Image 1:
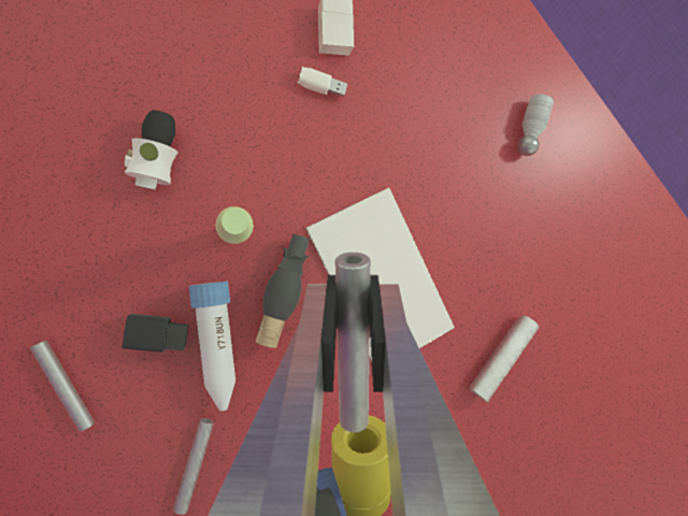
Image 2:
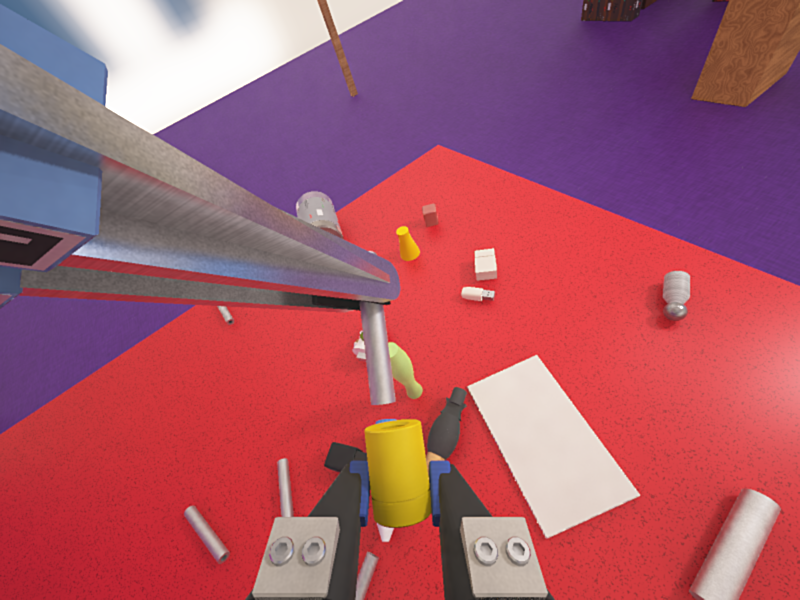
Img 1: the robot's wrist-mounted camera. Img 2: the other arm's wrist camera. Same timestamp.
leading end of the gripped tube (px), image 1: (353, 420)
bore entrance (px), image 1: (362, 437)
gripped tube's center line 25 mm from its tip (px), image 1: (353, 359)
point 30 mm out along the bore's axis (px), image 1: (363, 366)
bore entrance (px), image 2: (392, 424)
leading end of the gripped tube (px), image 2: (383, 402)
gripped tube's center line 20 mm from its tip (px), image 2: (376, 348)
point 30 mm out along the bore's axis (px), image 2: (382, 342)
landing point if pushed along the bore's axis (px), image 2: (386, 425)
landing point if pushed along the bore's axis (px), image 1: (353, 438)
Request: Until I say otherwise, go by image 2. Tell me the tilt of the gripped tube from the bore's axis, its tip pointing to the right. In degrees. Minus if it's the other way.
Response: 0.2
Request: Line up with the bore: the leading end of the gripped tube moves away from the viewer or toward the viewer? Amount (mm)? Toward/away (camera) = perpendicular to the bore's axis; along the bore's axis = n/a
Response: toward, 1.5 mm
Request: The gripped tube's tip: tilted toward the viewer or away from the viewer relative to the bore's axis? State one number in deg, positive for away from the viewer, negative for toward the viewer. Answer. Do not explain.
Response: -0.1
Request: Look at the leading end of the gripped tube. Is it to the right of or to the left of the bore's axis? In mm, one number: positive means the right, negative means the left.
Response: -2.3
